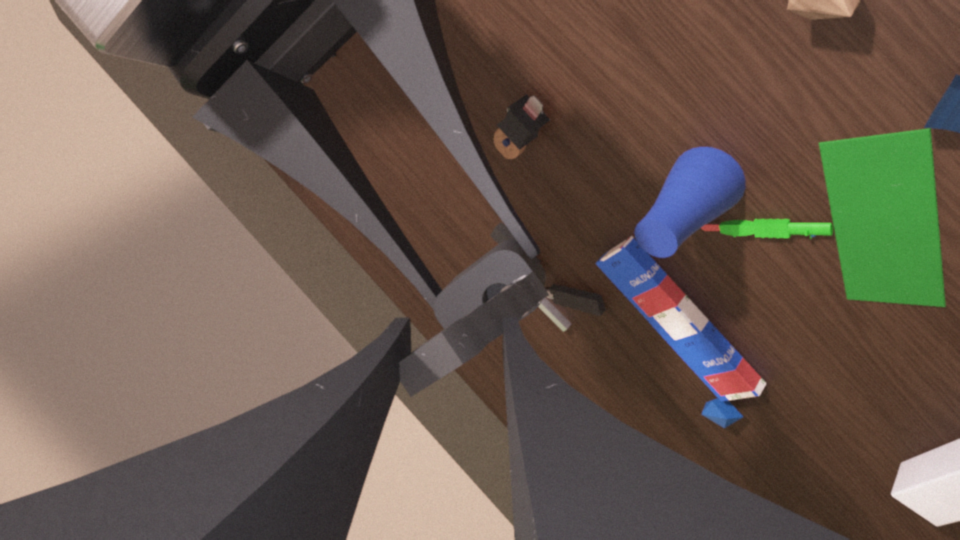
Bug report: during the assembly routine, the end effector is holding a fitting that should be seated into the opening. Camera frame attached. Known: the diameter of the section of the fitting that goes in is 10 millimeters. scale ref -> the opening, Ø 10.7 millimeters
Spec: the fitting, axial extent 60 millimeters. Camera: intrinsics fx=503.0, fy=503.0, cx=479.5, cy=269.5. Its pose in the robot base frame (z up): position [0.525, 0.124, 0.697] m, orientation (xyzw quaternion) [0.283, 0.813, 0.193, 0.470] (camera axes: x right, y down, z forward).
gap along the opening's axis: 2.3 mm
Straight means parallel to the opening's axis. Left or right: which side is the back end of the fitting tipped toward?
Left
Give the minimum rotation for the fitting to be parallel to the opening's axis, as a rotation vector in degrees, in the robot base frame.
[-7, -15, -7]
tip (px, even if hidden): (529, 290)
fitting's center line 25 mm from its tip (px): (495, 314)
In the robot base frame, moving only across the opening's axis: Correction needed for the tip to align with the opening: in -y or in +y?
-y
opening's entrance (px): (499, 300)
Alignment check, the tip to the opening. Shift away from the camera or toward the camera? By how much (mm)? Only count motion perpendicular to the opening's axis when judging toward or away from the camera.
7.1 mm away
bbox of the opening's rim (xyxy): [482, 283, 516, 316]
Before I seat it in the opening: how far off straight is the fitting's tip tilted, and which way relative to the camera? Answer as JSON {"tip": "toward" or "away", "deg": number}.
{"tip": "toward", "deg": 8}
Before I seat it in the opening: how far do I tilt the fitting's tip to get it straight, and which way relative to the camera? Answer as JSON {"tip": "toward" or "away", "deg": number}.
{"tip": "away", "deg": 8}
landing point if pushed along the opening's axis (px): (529, 288)
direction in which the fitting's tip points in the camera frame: [0.44, -0.23, 0.87]
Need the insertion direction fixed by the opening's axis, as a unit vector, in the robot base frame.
[0.72, -0.01, -0.69]
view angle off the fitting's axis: 26°
